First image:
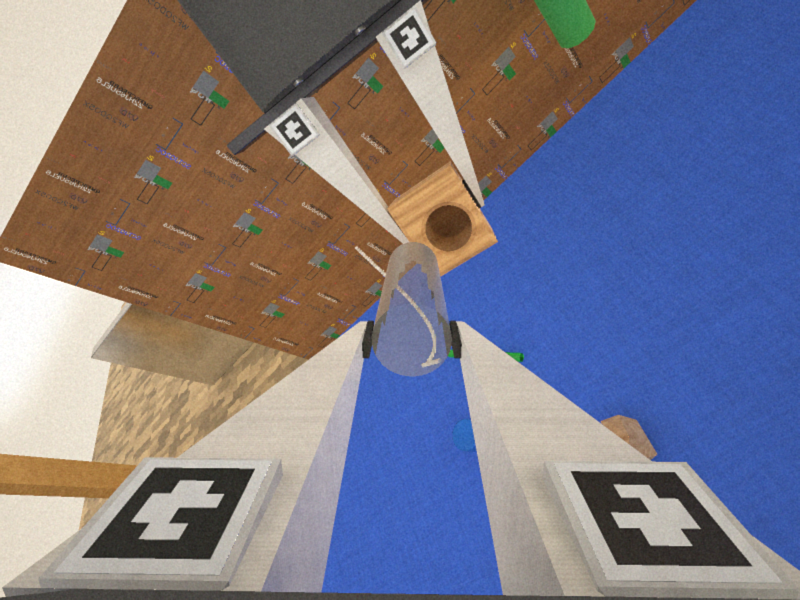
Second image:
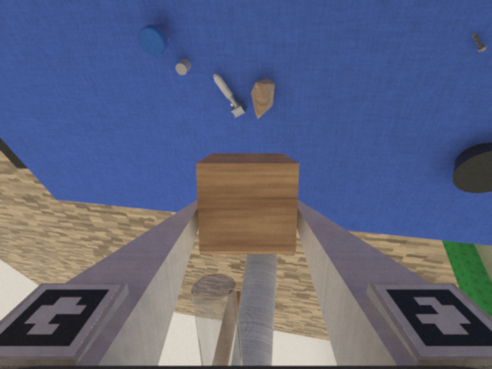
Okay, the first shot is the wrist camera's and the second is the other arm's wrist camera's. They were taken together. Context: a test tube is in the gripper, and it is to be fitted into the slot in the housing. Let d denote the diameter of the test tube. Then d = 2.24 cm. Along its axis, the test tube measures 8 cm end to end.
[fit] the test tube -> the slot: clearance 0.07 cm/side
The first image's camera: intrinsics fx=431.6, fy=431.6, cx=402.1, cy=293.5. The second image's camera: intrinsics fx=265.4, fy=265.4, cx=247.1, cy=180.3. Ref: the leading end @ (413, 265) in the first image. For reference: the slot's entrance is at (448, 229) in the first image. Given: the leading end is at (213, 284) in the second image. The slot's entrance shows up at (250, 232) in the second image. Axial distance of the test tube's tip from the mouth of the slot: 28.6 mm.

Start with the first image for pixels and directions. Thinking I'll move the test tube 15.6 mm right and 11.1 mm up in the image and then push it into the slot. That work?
No. Tilt the test tube's tail end 4.1° left, pivoting on its leading end. Then make that move, and push it straight in.
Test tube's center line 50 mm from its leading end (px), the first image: (412, 303)
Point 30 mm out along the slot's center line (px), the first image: (448, 243)
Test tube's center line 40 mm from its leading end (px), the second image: (220, 350)
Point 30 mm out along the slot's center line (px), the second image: (250, 287)
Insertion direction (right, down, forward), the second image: [0.00, -0.98, -0.19]
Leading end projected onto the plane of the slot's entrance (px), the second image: (212, 232)
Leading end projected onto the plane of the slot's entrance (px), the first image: (417, 250)

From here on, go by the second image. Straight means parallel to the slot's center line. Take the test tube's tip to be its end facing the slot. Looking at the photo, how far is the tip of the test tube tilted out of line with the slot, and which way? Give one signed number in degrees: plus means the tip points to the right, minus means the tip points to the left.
-4.2°

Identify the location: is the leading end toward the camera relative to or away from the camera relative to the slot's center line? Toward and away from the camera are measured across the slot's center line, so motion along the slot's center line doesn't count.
Away
